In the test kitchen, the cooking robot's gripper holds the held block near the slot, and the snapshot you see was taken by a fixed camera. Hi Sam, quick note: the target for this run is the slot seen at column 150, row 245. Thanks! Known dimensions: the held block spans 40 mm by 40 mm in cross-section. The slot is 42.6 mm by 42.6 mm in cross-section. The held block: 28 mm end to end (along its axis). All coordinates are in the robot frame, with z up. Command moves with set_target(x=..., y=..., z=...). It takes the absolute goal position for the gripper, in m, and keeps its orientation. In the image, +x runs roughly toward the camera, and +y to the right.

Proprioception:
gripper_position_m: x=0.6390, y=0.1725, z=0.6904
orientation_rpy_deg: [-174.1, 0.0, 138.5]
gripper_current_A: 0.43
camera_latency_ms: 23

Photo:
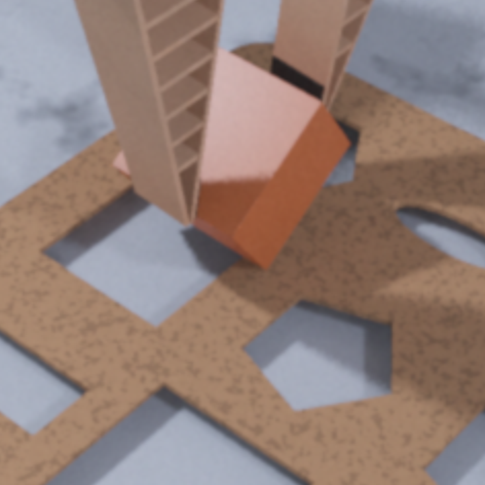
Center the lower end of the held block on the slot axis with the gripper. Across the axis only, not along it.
set_target(x=0.6534, y=0.1459, z=0.6904)

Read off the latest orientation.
[-174.1, 0.0, 138.5]
